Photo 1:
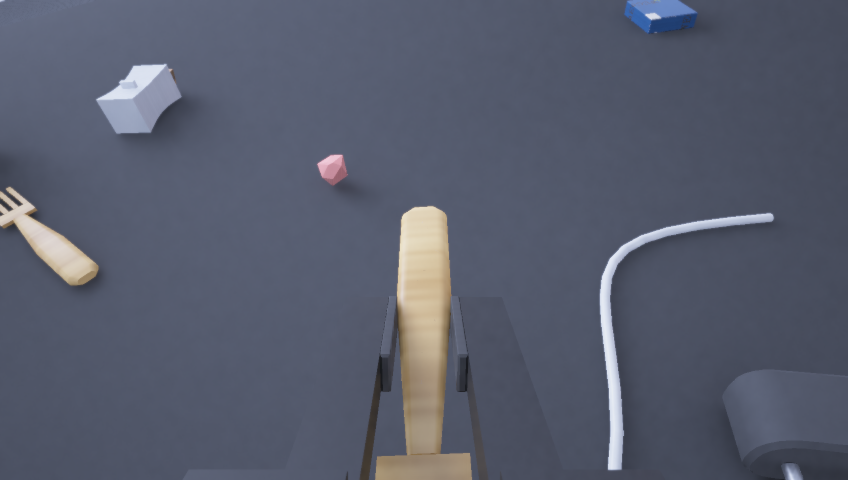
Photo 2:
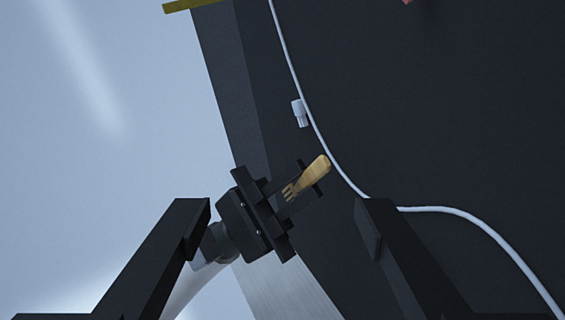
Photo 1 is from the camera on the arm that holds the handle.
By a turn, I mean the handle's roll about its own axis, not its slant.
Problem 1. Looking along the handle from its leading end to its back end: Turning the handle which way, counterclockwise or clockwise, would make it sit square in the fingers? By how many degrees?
Counterclockwise, 4°
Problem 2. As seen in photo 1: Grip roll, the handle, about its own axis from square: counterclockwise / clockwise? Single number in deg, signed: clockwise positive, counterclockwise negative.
-4
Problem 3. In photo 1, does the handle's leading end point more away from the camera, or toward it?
Away
